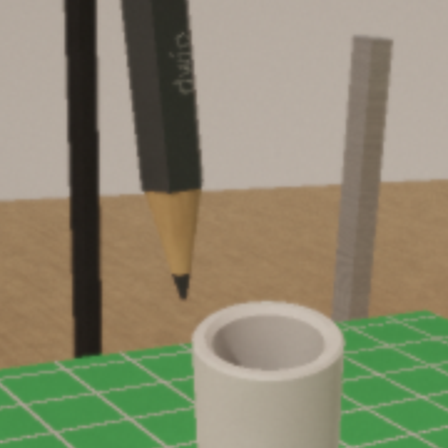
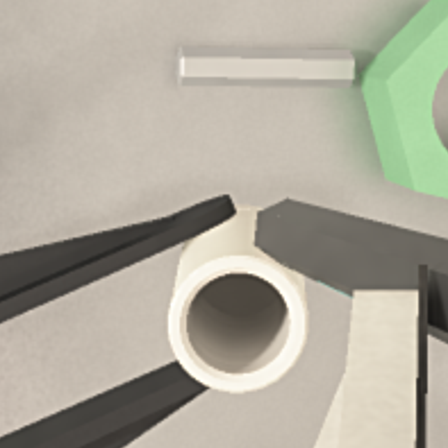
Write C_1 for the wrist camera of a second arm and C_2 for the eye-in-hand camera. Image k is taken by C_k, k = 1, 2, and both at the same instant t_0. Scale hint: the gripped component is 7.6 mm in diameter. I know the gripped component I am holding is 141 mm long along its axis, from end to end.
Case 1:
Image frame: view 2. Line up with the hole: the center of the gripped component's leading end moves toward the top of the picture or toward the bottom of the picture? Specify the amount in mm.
12.3 mm down
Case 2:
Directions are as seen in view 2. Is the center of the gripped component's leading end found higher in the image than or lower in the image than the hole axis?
higher
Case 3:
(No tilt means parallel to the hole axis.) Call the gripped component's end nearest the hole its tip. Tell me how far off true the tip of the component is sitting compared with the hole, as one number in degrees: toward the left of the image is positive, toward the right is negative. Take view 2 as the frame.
8°
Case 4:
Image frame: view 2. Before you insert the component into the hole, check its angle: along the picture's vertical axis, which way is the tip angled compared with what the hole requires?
Down
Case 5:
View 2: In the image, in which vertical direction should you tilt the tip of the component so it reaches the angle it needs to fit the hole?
Up
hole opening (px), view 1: (268, 336)
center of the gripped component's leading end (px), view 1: (183, 298)
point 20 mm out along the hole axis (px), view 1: (268, 163)
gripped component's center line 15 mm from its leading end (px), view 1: (171, 168)
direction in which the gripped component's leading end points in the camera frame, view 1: [0.02, 0.89, 0.46]
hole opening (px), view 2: (238, 324)
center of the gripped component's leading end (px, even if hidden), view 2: (267, 225)
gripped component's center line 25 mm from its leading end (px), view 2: (300, 237)
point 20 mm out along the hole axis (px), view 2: (236, 365)
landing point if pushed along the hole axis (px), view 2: (267, 224)
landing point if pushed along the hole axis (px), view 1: (183, 300)
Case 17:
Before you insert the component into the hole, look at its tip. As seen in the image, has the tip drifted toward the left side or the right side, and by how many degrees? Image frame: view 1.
The right side, 3 degrees
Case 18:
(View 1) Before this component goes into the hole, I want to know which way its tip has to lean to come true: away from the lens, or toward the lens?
Away from the lens
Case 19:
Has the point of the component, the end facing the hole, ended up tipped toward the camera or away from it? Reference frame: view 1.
Toward the camera
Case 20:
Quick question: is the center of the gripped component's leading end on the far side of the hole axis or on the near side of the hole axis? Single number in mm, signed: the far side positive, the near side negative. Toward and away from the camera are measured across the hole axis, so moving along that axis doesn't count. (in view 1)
+8.5
